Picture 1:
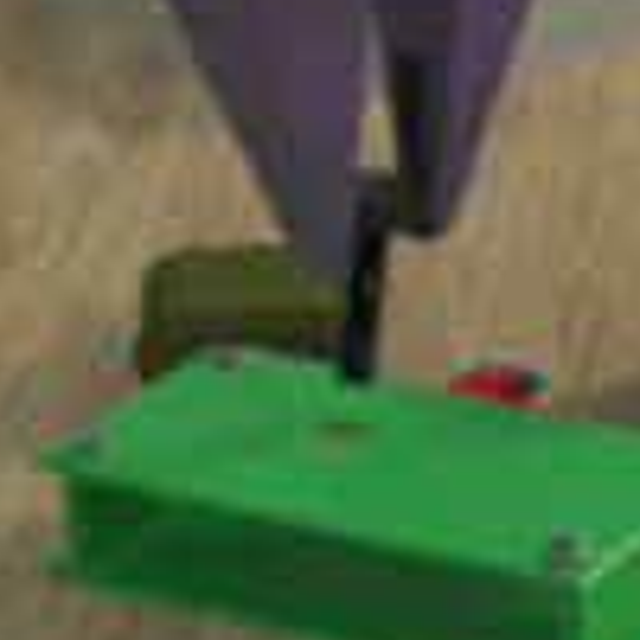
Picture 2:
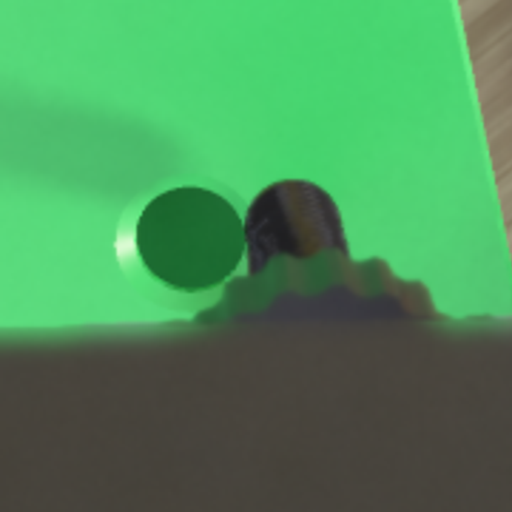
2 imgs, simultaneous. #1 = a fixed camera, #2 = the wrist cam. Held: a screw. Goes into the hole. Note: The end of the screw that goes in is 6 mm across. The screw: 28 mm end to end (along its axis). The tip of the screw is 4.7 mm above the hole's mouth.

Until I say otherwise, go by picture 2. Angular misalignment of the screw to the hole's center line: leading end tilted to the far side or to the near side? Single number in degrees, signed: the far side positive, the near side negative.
-2
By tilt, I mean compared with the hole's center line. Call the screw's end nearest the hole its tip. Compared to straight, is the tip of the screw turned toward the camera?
Yes
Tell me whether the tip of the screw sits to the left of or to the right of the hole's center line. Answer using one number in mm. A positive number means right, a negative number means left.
+5.8
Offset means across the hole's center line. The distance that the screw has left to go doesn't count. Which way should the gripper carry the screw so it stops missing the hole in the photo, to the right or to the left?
It should carry it to the left.
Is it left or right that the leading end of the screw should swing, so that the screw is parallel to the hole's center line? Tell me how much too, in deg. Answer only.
Right, 7 degrees
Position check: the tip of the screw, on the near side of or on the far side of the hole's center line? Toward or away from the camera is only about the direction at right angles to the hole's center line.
Near side
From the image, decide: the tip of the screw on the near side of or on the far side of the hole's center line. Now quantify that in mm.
Near side, 4.5 mm
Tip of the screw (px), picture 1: [355, 380]
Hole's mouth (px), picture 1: [336, 433]
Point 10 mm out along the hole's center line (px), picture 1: [333, 364]
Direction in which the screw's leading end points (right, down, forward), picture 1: [-0.10, 0.89, 0.45]
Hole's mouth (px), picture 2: [188, 243]
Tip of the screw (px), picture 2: [292, 222]
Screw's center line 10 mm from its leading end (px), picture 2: [302, 285]
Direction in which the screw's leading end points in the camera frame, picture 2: [-0.17, -0.24, 0.96]
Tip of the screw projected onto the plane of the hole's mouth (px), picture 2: [296, 201]
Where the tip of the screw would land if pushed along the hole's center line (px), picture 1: [356, 413]
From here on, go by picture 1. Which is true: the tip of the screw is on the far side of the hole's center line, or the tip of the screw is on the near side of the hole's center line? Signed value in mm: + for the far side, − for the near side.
+6.7
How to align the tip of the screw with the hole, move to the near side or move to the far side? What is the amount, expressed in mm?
Near side, 6.7 mm
